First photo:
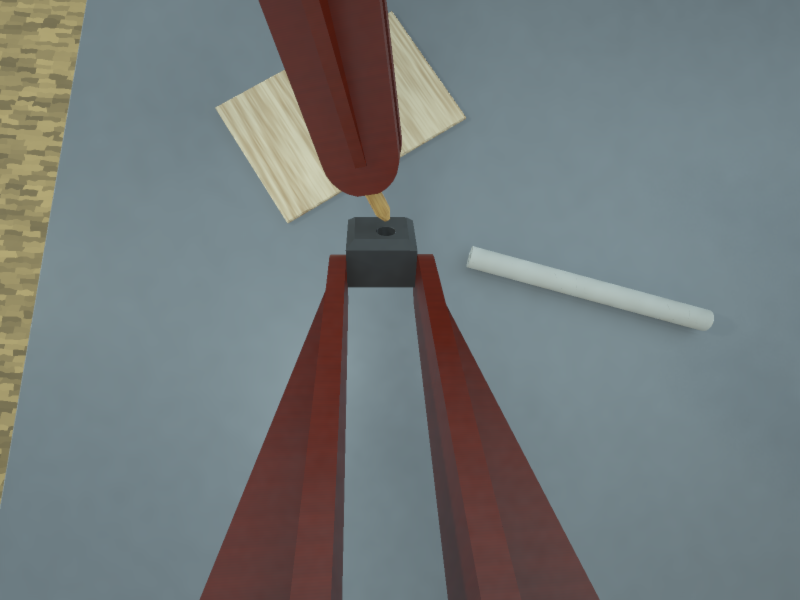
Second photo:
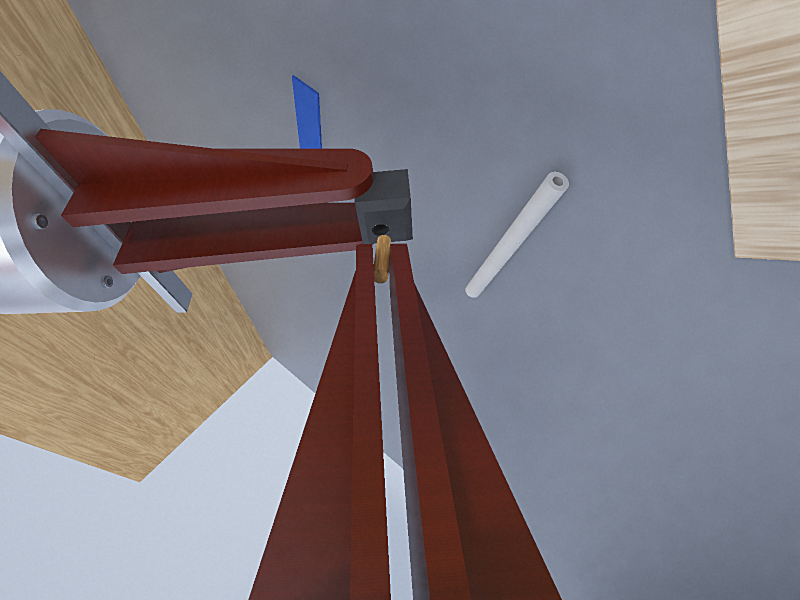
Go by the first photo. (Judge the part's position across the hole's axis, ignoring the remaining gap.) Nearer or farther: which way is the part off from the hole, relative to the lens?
Farther
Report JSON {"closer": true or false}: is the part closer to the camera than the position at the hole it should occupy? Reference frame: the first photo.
{"closer": false}
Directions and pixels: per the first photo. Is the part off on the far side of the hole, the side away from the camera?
Yes
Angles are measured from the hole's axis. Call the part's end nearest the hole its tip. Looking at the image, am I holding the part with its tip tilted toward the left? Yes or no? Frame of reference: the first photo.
No
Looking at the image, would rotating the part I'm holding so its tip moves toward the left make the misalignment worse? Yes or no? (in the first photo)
No
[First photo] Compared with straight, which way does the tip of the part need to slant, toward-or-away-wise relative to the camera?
Toward the camera
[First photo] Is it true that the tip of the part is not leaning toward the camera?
Yes
